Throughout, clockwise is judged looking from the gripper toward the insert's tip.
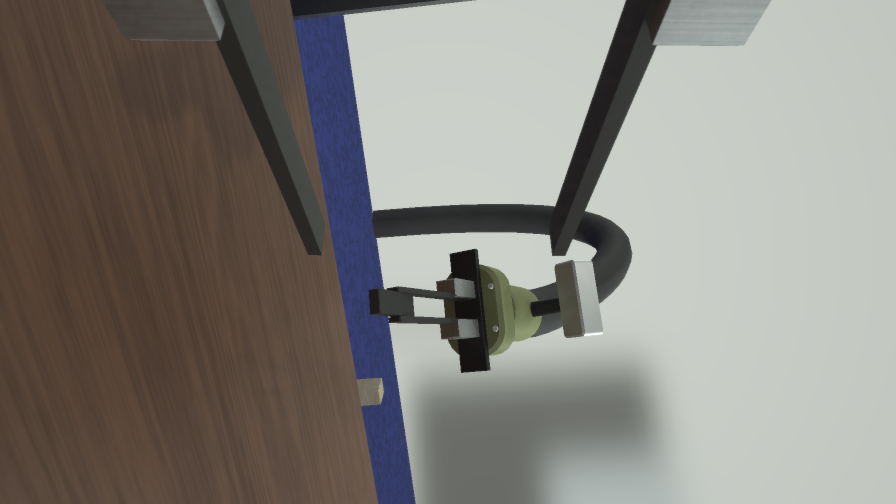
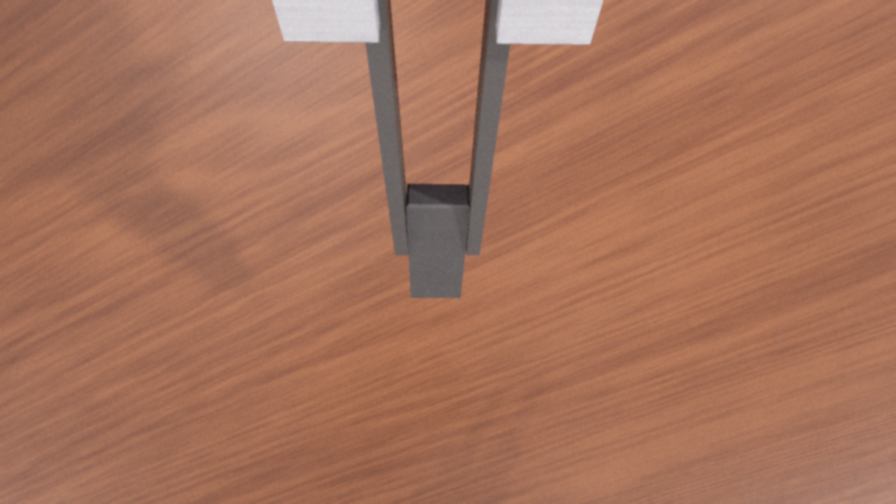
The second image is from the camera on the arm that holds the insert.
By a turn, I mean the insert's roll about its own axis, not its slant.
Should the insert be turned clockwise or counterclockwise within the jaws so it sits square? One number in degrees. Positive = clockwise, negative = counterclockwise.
0
